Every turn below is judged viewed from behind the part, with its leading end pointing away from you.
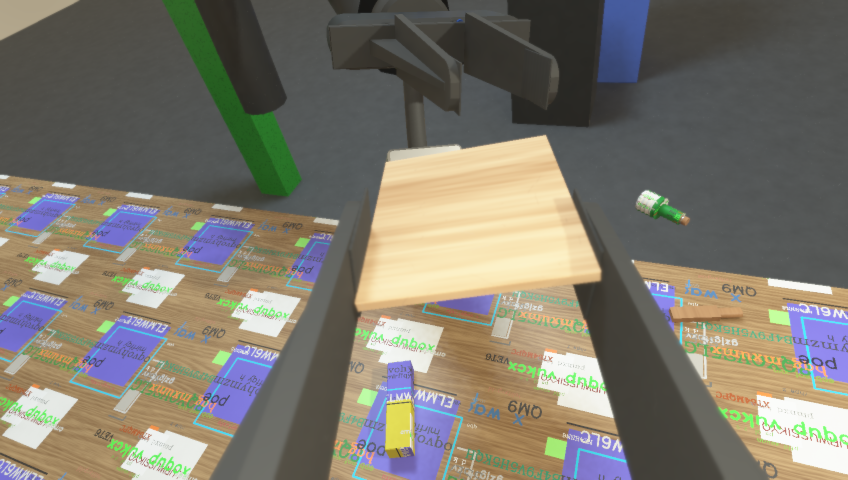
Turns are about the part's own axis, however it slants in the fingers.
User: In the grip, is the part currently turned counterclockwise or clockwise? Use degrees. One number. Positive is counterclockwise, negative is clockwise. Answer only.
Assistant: 11
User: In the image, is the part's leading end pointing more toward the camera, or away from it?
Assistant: Away
